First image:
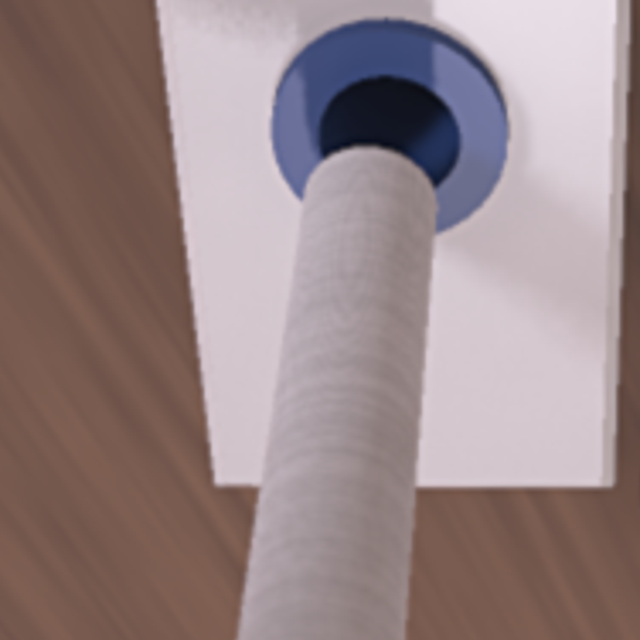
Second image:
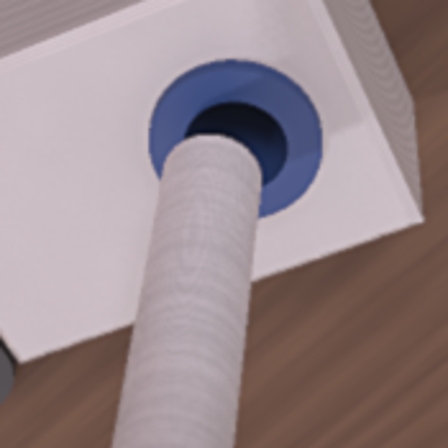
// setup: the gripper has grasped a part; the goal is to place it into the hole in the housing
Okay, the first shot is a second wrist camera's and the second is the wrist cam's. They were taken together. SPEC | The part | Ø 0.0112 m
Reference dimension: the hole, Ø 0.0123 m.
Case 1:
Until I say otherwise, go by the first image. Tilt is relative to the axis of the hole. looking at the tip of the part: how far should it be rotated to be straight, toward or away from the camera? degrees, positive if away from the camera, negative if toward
+2°
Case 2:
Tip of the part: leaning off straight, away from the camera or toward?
Toward
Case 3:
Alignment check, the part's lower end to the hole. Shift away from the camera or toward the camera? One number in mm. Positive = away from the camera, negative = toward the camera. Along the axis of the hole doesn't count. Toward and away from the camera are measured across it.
-2.2
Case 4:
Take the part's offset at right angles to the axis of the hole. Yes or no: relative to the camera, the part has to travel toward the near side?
Yes
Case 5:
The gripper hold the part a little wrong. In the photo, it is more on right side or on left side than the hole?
Left side
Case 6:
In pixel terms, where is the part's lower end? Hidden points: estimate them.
(370, 205)
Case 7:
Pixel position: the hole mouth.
(389, 139)
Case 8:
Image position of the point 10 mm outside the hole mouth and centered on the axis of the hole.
(384, 202)
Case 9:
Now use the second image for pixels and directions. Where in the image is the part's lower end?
(212, 178)
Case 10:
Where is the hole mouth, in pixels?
(235, 147)
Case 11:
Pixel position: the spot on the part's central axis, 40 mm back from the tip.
(179, 406)
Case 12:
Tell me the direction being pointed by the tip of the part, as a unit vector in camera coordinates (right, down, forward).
[0.01, -0.69, 0.73]
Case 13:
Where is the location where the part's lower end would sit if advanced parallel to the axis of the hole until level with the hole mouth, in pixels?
(214, 144)
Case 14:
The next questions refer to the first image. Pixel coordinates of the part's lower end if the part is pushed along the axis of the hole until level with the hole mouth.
(374, 160)
